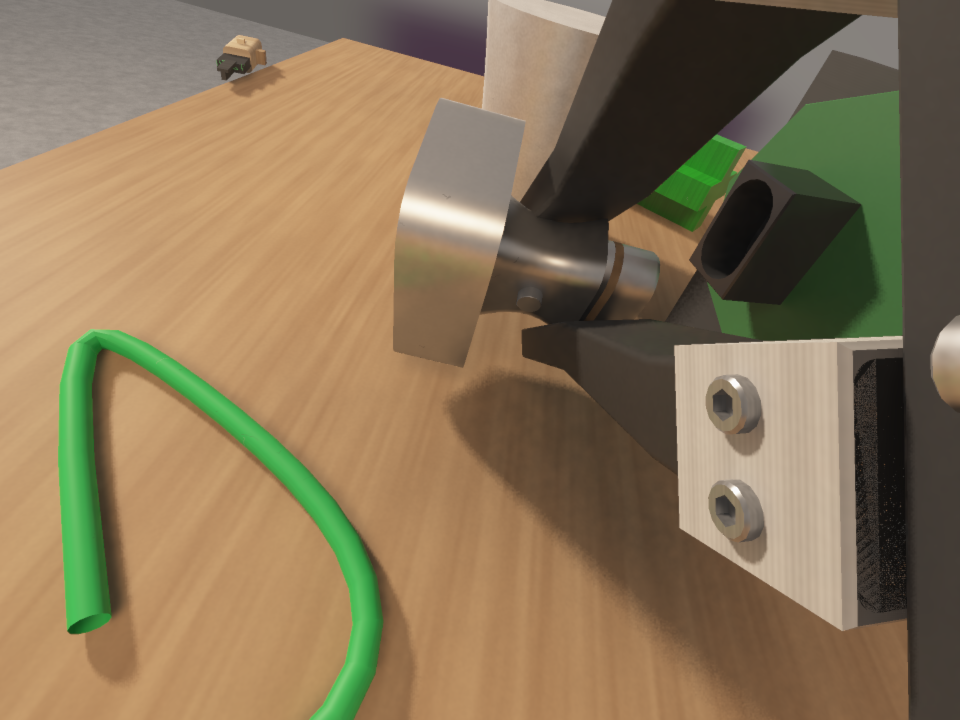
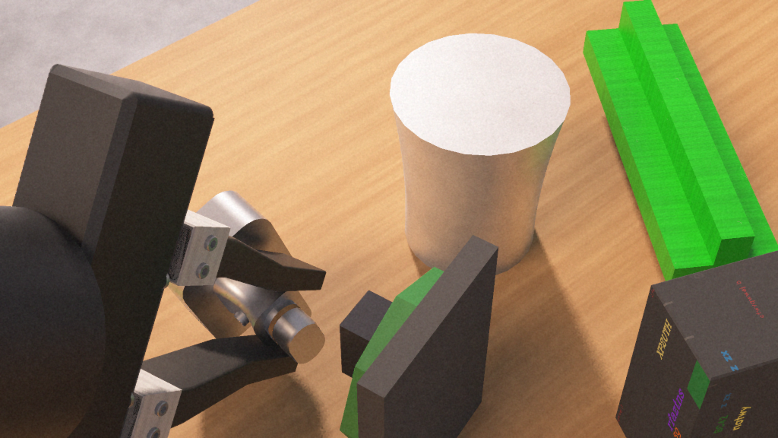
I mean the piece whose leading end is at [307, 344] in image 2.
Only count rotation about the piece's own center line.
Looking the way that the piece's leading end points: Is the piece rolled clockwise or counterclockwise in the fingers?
Counterclockwise
